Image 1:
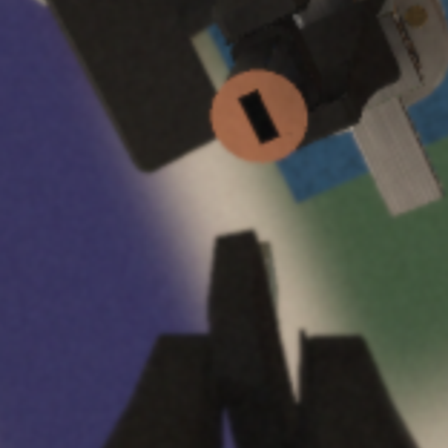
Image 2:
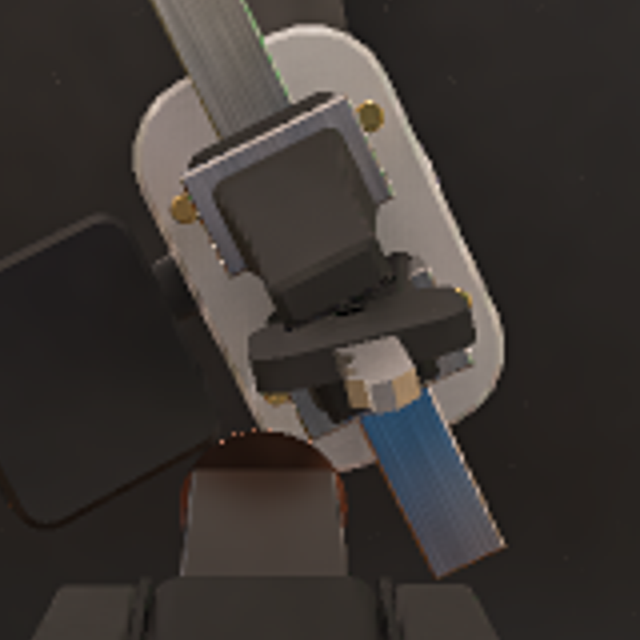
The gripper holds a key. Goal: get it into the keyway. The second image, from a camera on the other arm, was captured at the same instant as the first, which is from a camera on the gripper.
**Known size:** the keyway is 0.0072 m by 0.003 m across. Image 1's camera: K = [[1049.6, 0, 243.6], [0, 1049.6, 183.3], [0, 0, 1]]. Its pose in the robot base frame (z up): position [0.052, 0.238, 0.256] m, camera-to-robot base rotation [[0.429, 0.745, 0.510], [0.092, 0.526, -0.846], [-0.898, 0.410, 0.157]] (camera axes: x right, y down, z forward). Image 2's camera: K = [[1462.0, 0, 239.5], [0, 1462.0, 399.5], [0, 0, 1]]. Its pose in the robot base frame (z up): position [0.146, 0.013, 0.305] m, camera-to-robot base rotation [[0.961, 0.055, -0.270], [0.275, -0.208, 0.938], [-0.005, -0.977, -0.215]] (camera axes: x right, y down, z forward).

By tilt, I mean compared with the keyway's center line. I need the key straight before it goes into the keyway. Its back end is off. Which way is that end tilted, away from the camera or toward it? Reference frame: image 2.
Away from the camera.
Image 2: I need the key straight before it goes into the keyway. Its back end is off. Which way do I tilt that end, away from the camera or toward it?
Toward the camera.
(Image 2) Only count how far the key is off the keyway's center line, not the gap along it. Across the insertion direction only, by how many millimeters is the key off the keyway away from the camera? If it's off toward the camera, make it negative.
-1.3 mm
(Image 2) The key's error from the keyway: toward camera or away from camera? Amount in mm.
Toward camera, 1.3 mm.
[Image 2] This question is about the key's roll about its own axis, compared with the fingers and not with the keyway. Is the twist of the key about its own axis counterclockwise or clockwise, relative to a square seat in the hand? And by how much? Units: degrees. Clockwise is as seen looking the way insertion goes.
13° counterclockwise
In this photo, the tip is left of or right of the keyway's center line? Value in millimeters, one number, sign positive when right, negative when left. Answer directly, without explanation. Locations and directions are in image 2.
10.9
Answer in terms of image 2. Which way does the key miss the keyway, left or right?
right
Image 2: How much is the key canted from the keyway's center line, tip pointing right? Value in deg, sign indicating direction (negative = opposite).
1
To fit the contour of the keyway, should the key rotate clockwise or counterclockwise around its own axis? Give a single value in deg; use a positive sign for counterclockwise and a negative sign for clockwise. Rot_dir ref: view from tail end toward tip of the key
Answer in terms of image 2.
14
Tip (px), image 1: [260, 250]
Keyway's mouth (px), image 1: [259, 117]
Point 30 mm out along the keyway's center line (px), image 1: [228, 200]
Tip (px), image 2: [383, 397]
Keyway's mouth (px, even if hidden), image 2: [263, 509]
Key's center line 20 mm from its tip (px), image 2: [366, 357]
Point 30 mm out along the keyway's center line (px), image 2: [261, 387]
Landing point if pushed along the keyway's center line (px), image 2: [404, 475]
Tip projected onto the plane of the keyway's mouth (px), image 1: [275, 193]
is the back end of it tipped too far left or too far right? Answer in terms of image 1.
right
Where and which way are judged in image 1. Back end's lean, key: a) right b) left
a
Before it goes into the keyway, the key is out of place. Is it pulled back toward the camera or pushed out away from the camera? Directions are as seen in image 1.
Pushed out
